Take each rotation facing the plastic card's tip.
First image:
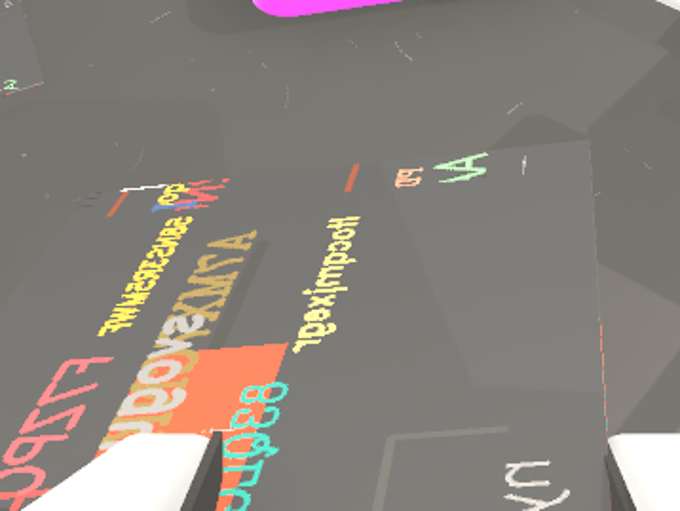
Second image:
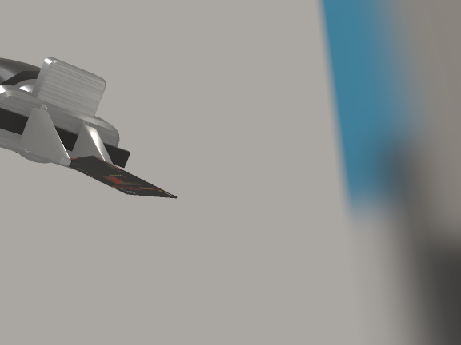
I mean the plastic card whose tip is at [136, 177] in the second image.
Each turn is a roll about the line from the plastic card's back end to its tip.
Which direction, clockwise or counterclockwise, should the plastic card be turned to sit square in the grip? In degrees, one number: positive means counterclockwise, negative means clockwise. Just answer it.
9
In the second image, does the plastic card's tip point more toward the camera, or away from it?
toward
